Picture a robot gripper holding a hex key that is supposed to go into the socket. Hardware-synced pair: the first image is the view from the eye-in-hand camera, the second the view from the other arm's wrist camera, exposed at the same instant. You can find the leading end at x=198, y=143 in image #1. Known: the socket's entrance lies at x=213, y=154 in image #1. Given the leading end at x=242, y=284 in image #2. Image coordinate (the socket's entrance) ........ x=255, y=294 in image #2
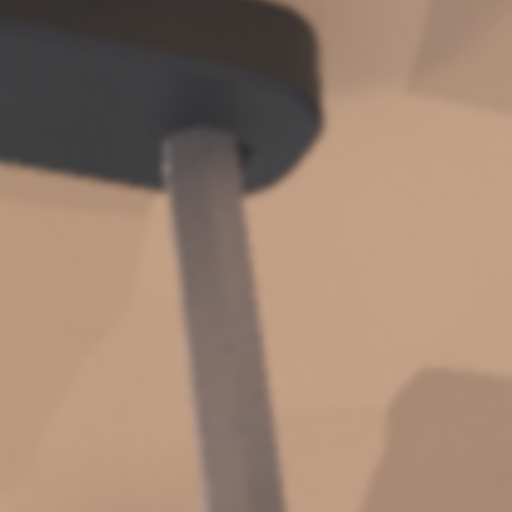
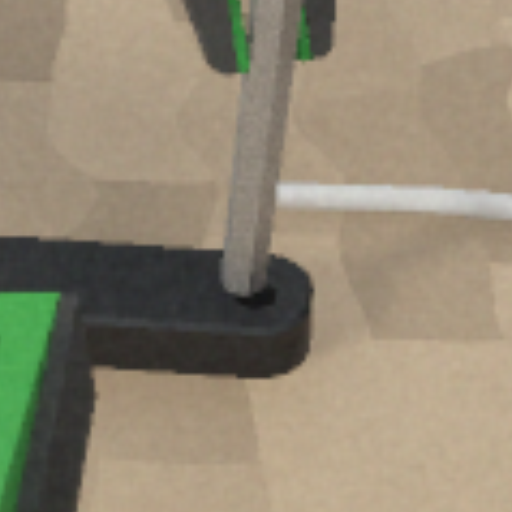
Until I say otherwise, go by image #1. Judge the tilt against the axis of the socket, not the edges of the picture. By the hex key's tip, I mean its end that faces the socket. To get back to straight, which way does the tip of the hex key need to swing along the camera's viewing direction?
Away from the camera
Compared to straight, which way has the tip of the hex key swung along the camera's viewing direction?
Toward the camera
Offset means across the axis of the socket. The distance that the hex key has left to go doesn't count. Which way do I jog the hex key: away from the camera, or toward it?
away
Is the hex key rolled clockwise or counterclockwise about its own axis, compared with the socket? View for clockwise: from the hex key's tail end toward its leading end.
counterclockwise
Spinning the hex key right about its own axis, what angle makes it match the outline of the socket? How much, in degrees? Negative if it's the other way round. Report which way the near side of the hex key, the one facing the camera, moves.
19
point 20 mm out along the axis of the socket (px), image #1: x=219, y=331
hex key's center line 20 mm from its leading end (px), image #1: x=221, y=325
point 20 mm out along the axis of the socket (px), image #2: x=256, y=195
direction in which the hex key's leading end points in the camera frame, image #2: [-0.14, 0.72, 0.68]
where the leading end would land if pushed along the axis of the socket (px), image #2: x=242, y=286
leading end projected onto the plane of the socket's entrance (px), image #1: x=198, y=139
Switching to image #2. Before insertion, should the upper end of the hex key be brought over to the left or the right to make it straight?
left
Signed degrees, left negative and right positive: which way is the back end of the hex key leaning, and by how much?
+5°
